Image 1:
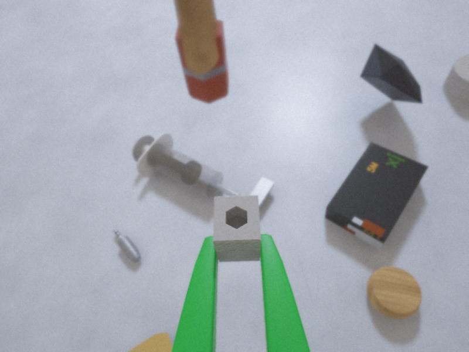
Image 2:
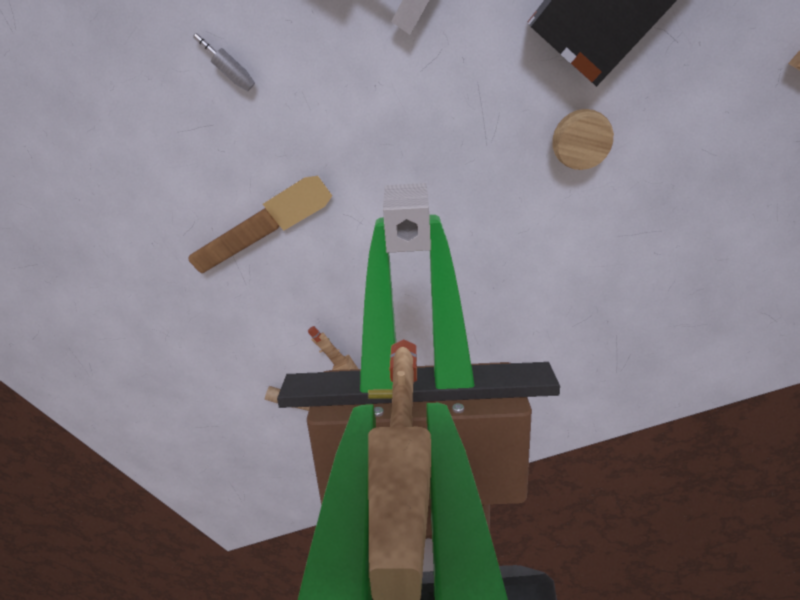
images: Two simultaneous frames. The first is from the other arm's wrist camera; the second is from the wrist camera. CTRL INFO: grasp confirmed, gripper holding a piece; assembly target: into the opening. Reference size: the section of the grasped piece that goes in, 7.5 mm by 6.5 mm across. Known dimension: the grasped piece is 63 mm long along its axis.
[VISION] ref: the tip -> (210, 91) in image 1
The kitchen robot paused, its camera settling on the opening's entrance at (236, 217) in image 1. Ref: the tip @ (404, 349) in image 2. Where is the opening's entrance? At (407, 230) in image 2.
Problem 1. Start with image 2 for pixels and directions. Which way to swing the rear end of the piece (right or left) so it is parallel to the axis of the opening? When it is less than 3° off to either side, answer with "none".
none
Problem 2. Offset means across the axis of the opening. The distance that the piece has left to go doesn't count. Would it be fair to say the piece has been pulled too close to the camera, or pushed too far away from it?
pushed
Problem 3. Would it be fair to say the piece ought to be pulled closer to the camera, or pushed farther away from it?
pulled
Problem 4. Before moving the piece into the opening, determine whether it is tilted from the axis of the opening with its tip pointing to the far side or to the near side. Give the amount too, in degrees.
far side, 3.3°
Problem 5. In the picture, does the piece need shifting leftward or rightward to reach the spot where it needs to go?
It needs shifting rightward.
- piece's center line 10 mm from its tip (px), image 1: (200, 33)
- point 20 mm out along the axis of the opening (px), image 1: (233, 188)
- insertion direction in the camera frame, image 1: [0.05, 0.53, 0.84]
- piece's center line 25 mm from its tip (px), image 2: (401, 415)
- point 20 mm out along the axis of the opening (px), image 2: (407, 257)
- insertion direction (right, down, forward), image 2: [0.00, -0.55, 0.84]
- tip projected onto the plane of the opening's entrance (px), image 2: (403, 242)
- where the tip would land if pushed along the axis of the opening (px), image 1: (232, 230)
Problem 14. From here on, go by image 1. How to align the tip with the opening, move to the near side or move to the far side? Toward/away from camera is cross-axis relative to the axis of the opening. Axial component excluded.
far side
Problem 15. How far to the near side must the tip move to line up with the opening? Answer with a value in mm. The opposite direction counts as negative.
-4.6
